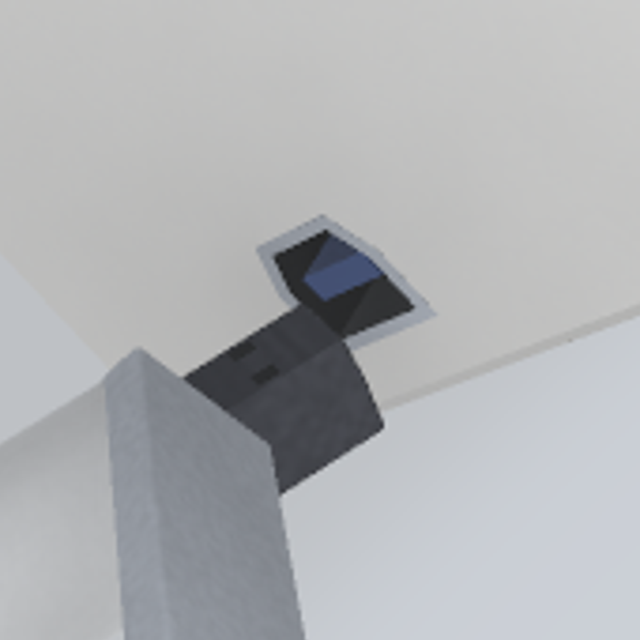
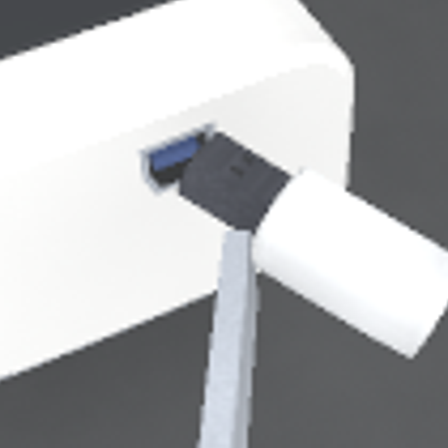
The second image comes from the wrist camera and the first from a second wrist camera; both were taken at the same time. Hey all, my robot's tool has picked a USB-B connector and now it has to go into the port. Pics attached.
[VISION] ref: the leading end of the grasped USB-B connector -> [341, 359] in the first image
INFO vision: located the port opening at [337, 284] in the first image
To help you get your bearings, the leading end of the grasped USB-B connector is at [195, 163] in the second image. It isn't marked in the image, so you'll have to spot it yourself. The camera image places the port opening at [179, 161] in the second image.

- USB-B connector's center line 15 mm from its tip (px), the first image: [157, 475]
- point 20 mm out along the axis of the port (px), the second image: [250, 269]
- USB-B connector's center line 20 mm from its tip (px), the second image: [327, 244]
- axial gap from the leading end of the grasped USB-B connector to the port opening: 3.9 mm
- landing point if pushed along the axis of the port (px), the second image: [182, 143]
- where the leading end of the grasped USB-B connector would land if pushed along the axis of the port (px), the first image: [363, 321]
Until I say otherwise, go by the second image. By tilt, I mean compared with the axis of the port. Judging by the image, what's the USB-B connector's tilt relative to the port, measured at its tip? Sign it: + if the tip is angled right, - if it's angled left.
-24.3°
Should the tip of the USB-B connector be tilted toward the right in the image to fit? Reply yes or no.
yes
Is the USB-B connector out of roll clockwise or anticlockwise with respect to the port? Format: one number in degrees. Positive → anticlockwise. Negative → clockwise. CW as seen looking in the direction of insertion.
-26.4
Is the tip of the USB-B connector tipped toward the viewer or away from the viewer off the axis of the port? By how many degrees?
25.4° toward
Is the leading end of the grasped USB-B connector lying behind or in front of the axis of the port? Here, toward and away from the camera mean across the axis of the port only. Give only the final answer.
in front
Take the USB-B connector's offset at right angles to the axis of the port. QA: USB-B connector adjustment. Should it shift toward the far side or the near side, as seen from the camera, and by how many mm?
Far side, 3.0 mm
